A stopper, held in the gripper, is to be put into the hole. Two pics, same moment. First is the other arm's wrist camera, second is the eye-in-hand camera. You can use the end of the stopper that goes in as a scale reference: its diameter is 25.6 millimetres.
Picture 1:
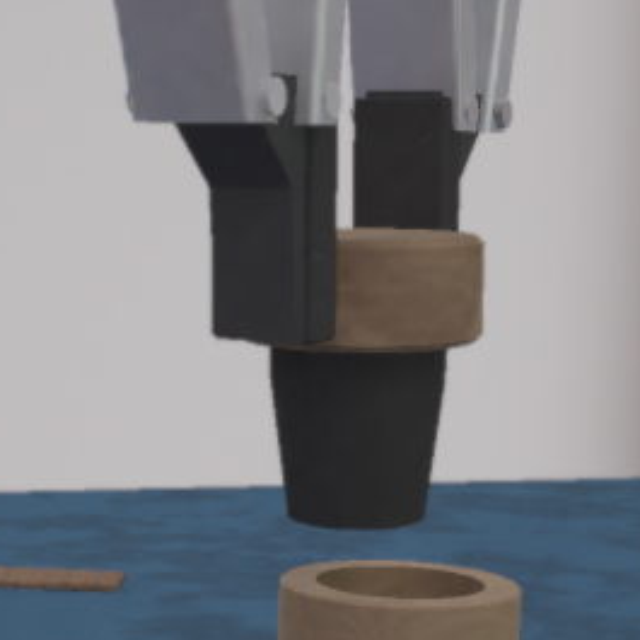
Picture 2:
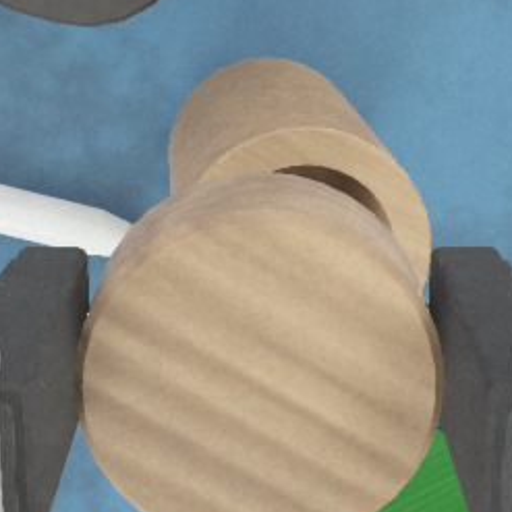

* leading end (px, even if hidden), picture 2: (259, 249)
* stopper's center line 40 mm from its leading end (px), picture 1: (359, 243)
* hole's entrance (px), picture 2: (303, 254)
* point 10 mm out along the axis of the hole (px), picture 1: (403, 516)
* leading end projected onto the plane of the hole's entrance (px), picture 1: (353, 585)
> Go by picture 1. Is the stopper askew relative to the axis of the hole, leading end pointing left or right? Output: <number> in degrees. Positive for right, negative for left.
1.4
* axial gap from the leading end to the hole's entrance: 11 mm
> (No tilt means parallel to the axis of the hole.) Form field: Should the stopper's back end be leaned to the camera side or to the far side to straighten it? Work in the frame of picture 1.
The back end should be leaned 4.7° to the far side.
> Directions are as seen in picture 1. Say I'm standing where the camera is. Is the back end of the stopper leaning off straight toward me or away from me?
Toward
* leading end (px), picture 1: (355, 514)
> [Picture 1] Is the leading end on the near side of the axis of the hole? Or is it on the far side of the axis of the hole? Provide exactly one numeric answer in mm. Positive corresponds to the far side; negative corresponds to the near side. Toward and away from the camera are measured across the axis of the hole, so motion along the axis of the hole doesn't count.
-5
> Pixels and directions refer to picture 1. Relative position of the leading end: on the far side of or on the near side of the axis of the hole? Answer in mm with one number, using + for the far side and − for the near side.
-5
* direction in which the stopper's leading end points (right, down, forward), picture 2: [0.00, -0.24, 0.97]
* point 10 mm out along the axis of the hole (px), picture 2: (313, 278)
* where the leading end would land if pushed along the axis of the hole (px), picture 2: (252, 224)
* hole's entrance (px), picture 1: (400, 581)
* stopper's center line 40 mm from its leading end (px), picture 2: (259, 384)
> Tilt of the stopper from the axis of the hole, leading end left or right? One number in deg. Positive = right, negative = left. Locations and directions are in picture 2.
4.8
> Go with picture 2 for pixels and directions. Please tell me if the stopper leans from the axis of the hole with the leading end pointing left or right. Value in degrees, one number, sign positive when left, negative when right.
-4.8
